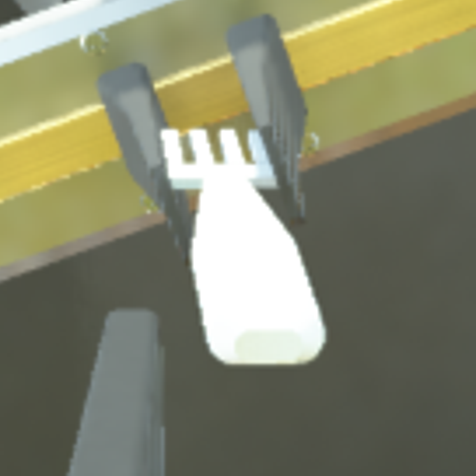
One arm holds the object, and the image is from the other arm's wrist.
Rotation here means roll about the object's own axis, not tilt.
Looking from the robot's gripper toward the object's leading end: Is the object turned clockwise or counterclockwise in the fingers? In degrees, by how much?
Counterclockwise, 20°
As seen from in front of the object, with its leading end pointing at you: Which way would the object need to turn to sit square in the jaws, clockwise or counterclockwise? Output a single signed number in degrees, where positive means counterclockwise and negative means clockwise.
20
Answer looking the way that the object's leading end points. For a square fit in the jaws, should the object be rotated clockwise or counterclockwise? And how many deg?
Clockwise, 20°
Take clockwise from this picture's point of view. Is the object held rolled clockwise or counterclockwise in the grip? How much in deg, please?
Clockwise, 20°
